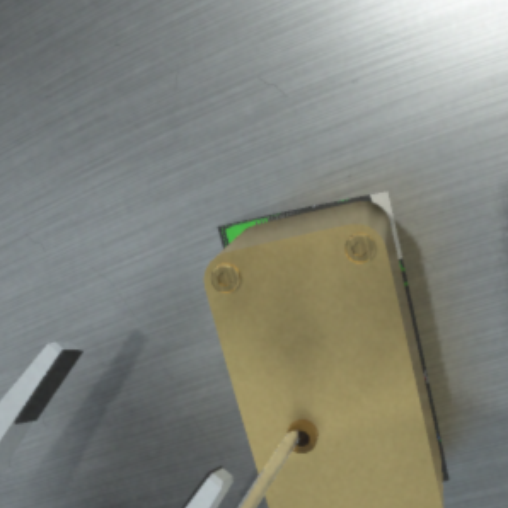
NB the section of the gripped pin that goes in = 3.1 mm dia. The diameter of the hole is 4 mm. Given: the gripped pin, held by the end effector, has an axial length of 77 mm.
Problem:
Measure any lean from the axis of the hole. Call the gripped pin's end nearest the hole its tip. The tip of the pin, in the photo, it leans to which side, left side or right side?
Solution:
right
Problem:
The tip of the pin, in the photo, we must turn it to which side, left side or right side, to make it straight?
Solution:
left
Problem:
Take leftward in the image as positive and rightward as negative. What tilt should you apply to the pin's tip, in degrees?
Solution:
6.8°
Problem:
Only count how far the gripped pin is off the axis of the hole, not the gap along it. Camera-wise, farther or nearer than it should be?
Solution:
Nearer
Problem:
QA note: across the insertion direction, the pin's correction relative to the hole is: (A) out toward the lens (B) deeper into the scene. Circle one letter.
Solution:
B
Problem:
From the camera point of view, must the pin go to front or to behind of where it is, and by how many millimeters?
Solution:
To behind, 2 mm
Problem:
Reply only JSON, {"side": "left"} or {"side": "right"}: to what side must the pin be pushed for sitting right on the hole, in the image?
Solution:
{"side": "right"}
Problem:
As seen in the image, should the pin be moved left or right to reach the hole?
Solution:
Right
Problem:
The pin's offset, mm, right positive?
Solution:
-1 mm
